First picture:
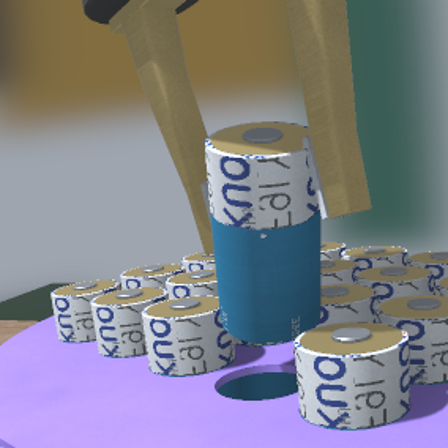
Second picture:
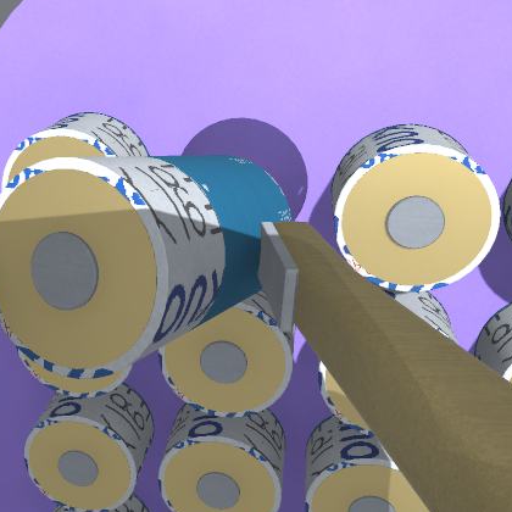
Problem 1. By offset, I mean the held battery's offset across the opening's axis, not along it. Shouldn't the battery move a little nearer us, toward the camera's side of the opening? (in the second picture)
Yes
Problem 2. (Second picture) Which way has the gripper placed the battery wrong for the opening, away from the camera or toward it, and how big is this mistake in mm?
Away from the camera, 4.8 mm.
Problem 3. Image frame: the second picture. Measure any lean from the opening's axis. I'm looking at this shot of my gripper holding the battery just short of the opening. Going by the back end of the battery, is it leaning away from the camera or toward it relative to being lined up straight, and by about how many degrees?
Toward the camera, 7°
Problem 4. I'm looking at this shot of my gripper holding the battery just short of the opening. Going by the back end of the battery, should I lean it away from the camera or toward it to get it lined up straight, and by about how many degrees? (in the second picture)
Away from the camera, 7°
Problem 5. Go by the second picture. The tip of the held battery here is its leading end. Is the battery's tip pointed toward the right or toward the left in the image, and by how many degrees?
Toward the right, 18°
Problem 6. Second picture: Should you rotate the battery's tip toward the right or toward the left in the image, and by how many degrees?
Toward the left, 18°
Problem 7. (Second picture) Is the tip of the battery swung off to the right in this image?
Yes.
